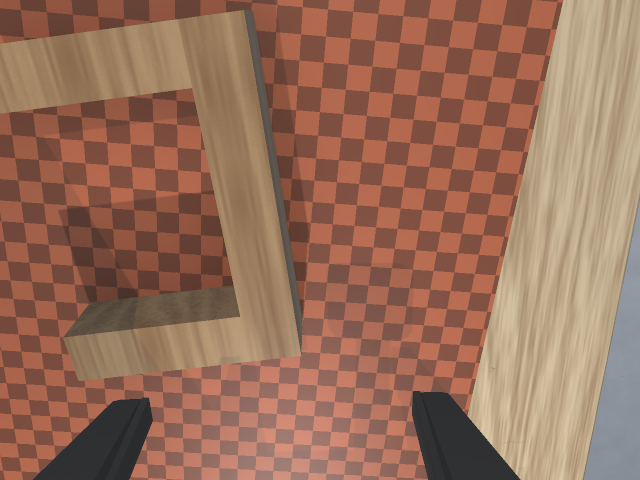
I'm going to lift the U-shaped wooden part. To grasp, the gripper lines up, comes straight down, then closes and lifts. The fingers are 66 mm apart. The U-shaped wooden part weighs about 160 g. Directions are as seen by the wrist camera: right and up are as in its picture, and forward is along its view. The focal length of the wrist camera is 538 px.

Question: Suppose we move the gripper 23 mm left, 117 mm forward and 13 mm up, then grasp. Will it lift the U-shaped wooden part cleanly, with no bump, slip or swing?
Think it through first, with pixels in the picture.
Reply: Open fingertips: (181, 302) and (321, 298)
Their height above the table: 28 mm
Way in: clear.
The fingers overlap it by 6 mm from their tips.
Width at the pads: 24 mm
Once gripped, the pads press on it head-on.
Weight: about 160 g
Center of mass: (189, 204), 56 mm horizontally from the middle of where it's gripped
The pads can hold that.
Answer: Yes.

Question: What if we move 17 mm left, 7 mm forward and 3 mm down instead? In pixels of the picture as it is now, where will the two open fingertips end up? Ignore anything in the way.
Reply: (94, 412) and (343, 406)

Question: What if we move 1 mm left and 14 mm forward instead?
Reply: (165, 392) and (400, 386)
